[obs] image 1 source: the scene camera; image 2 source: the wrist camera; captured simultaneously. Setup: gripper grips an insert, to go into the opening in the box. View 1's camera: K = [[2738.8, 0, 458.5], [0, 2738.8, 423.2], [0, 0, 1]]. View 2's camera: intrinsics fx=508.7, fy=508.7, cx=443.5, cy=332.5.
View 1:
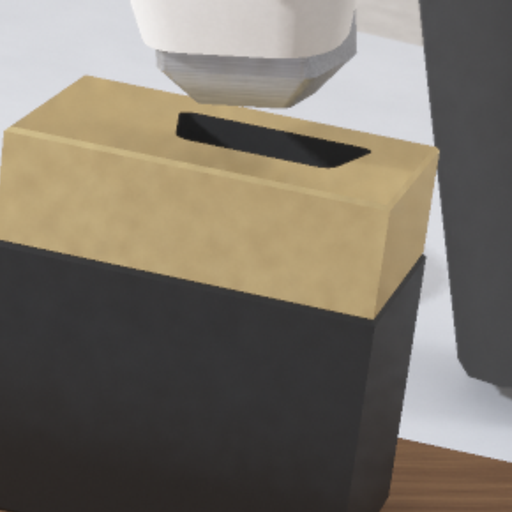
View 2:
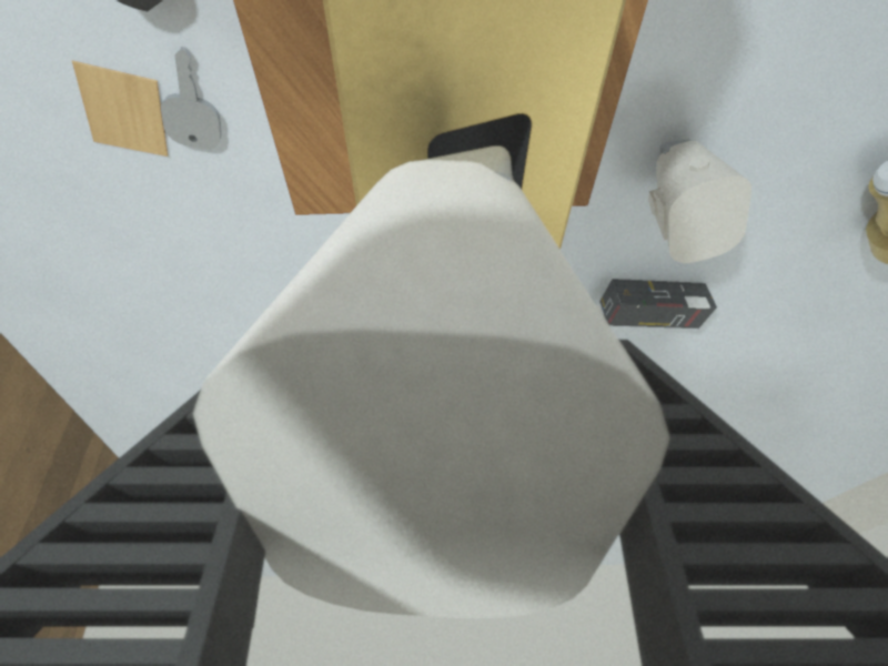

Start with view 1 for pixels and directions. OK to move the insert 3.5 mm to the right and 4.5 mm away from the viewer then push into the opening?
No. Tilt the insert's rear end 10° to the right and 4° away from the viewer, pivoting on its leading end. Then make that move, and push it straight in.
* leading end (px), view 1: (249, 96)
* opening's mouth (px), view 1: (265, 141)
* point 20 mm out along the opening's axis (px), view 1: (280, 24)
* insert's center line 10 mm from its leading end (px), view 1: (246, 38)
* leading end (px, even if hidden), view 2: (448, 225)
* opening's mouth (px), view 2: (474, 202)
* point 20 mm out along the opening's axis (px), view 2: (486, 286)
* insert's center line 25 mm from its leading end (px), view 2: (441, 332)
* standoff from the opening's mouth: 8.5 mm
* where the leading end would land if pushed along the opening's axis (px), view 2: (445, 192)
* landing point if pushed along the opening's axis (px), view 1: (243, 146)
